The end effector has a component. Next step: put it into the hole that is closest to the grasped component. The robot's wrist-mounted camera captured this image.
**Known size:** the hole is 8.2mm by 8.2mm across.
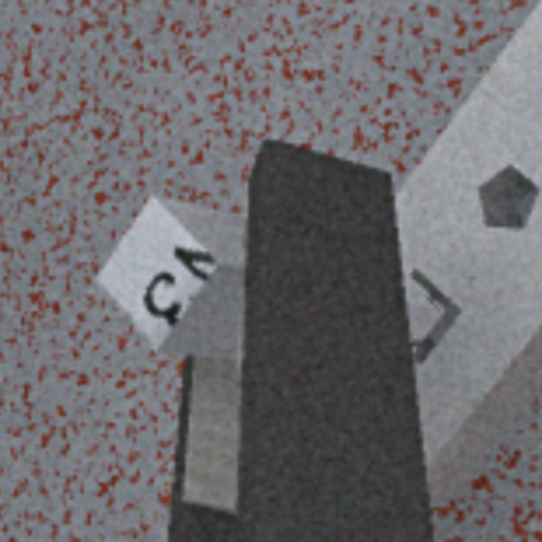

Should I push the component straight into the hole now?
Yes. It's lined up and straight, so guide it straight in.

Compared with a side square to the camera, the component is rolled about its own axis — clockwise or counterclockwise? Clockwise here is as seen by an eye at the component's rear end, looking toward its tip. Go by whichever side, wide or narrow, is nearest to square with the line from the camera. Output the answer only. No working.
Clockwise
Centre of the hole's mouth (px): [417, 316]
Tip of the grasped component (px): [407, 314]
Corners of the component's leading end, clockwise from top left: [405, 271], [446, 310], [409, 357], [370, 318]
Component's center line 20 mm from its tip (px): [316, 299]
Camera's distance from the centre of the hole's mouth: 16.3 cm
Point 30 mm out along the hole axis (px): [275, 293]
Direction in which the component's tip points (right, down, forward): [0.56, 0.12, 0.82]
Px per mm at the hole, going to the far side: 7.5
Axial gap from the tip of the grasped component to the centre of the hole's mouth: 2 mm
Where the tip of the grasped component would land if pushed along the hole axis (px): [417, 315]
